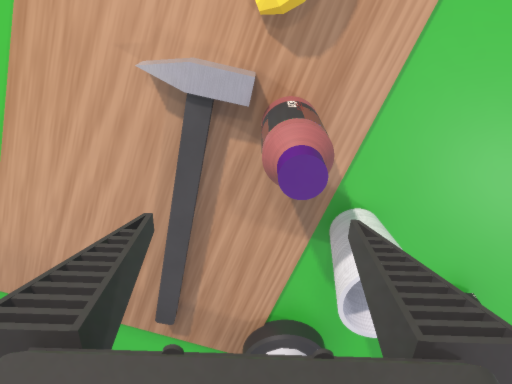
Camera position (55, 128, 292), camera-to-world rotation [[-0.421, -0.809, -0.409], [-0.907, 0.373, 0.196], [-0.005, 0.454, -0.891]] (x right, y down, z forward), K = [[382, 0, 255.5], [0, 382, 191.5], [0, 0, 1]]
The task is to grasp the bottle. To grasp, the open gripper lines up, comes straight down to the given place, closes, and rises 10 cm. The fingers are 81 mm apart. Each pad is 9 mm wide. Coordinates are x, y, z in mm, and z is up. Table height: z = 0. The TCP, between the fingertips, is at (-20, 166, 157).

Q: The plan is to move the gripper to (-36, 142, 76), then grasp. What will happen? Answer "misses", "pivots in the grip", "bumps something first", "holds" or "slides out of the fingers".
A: holds

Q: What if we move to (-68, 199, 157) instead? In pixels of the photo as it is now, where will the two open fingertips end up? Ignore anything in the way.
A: (147, 324) and (315, 329)

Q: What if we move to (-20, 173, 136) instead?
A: (152, 202) and (324, 208)
